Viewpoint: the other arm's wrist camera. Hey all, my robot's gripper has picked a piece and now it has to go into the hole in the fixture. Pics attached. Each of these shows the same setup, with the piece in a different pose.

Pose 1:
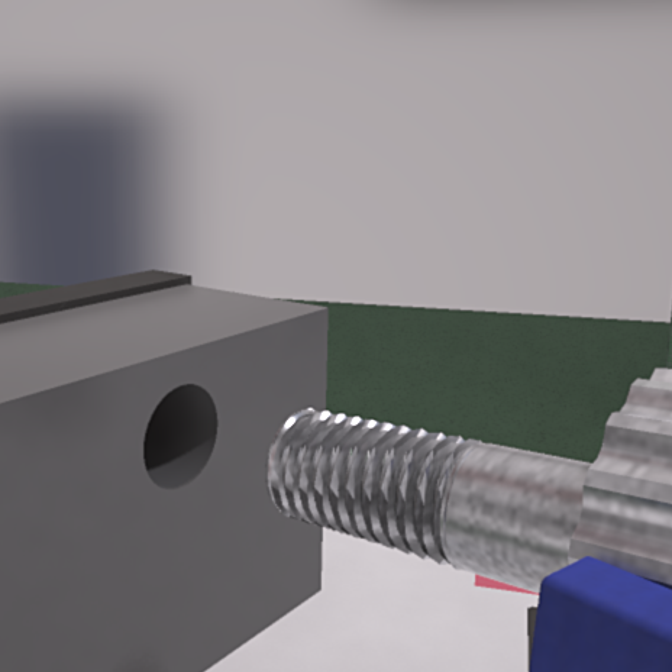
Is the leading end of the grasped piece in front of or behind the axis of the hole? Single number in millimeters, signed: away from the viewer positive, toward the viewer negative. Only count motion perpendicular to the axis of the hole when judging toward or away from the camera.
-2.8
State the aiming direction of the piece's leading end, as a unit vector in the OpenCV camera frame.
[-0.73, -0.09, 0.68]

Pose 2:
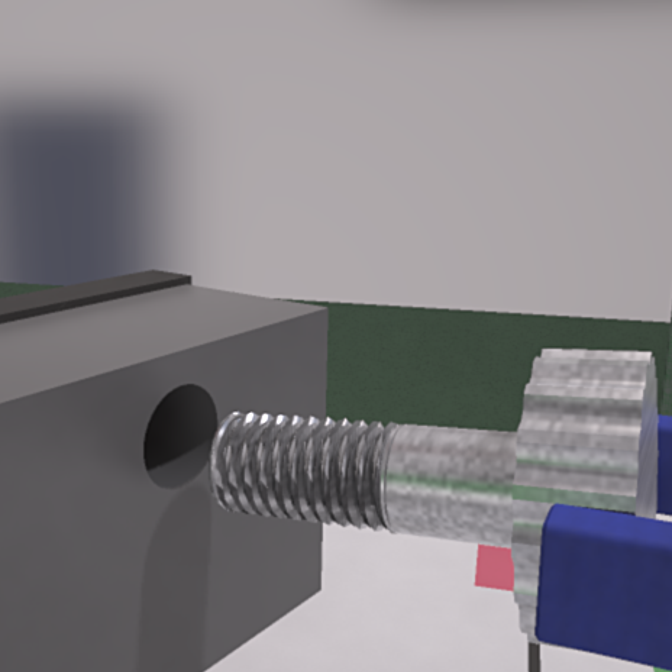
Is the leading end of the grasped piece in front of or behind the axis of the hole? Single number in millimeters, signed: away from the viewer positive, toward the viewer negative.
3.3
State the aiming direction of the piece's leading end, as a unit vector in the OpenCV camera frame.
[-0.88, -0.02, 0.47]

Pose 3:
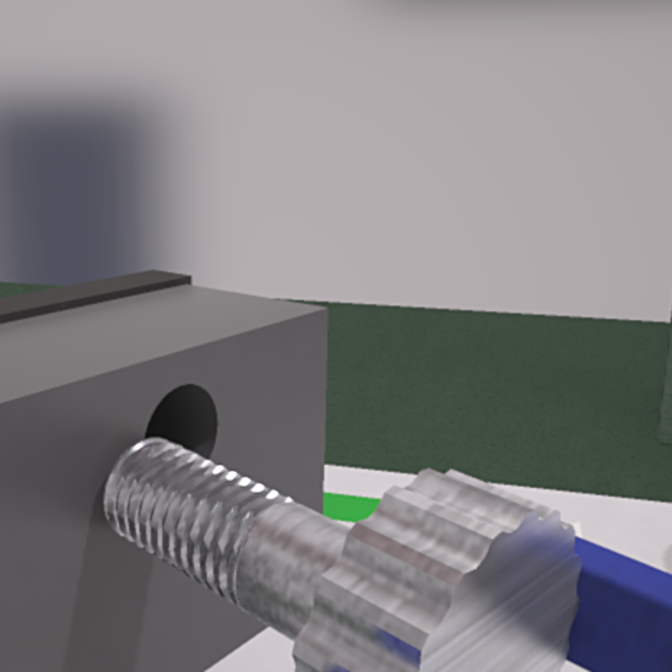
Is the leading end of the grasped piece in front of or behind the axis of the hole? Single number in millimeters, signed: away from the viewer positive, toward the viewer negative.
-7.5
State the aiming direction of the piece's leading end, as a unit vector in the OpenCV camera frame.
[-0.70, -0.23, 0.67]
